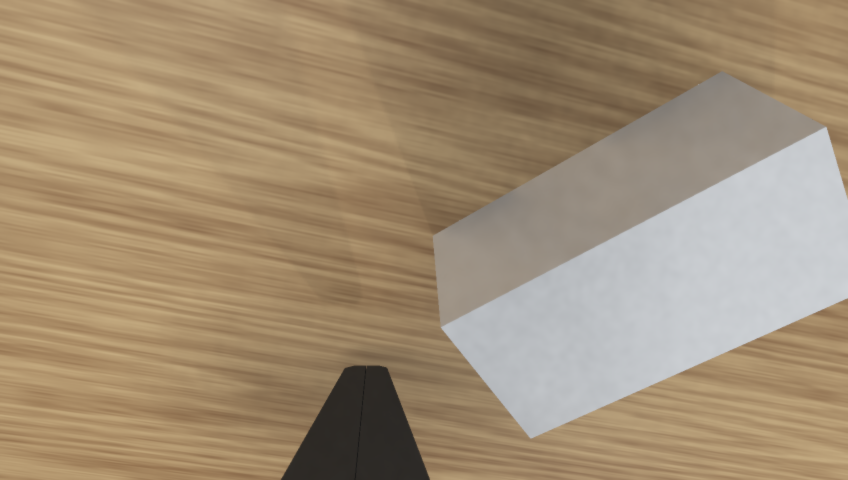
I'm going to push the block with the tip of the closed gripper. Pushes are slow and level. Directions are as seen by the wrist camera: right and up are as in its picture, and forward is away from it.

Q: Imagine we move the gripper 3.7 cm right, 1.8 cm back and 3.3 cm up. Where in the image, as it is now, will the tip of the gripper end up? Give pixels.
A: (524, 240)

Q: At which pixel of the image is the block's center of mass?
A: (624, 258)

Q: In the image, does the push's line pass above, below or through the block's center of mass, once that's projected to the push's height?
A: Above it

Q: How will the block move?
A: It slides, and turns clockwise by about 15° (seen from above).
